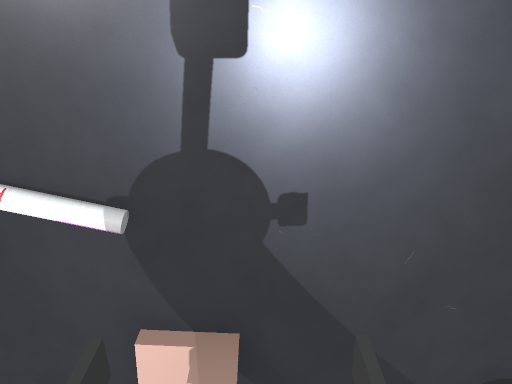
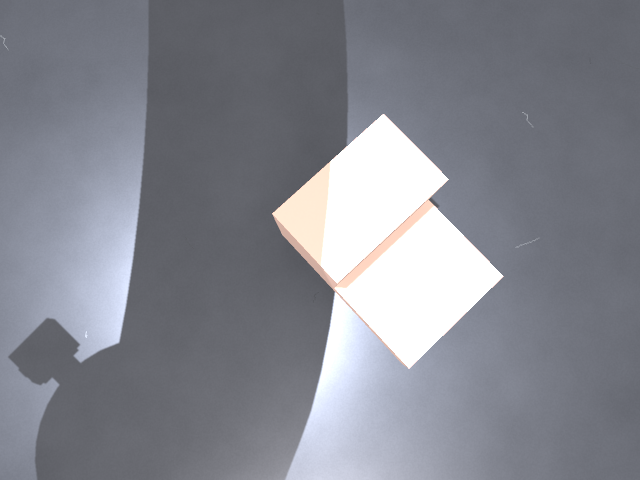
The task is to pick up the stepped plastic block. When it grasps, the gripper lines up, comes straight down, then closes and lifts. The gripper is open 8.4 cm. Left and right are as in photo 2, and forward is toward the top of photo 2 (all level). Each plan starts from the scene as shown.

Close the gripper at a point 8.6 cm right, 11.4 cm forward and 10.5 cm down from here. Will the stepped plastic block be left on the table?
Yes.

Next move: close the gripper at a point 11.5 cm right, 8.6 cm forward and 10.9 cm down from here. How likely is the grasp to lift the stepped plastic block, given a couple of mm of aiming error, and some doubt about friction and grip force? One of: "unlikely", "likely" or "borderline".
likely

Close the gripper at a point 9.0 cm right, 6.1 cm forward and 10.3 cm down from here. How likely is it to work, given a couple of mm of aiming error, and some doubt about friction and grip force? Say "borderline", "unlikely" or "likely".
unlikely

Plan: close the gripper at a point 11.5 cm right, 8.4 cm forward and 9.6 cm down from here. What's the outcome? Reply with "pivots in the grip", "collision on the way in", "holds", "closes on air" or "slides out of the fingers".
holds

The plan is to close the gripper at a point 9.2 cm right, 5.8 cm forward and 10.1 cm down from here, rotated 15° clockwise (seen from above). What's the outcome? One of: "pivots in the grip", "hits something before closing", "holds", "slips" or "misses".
slips

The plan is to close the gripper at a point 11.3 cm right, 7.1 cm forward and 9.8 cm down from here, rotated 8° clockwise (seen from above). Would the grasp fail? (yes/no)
no
